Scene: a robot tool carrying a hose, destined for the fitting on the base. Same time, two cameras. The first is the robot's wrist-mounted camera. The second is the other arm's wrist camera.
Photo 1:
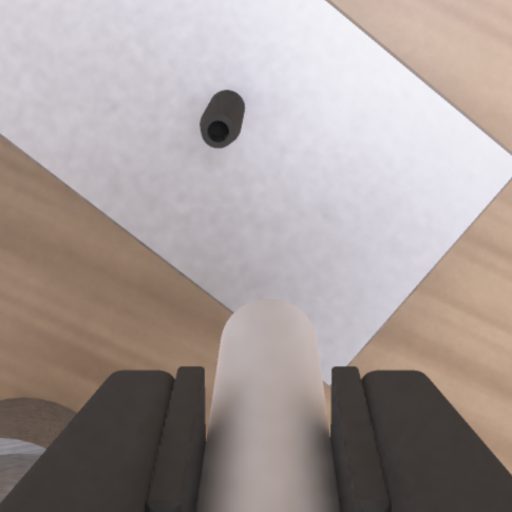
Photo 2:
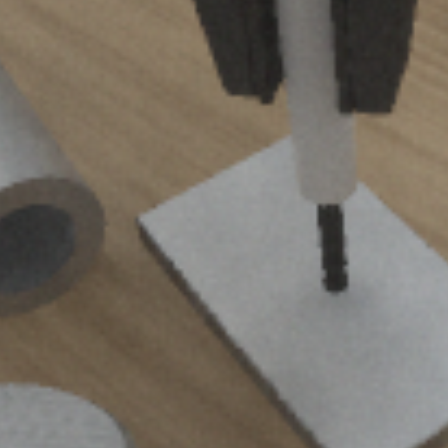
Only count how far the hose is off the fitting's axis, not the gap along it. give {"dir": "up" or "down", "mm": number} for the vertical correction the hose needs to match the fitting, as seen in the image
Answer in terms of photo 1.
{"dir": "up", "mm": 18.4}
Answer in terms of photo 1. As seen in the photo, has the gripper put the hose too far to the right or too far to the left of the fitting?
It has put it too far to the right.
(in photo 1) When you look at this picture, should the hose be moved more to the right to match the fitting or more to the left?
left
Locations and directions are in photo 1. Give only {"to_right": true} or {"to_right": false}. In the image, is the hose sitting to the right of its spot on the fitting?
{"to_right": true}
